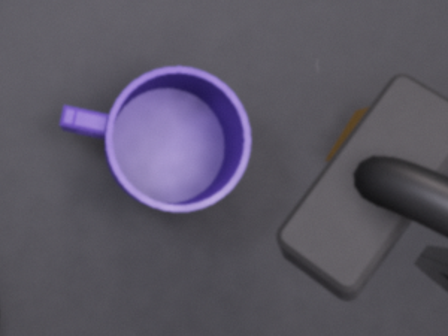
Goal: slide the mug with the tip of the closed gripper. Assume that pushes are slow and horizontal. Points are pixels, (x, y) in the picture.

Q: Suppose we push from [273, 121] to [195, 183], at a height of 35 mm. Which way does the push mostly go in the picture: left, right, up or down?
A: left

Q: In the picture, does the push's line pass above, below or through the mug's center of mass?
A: Below it

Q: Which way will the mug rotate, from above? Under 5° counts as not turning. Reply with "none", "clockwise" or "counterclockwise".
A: clockwise
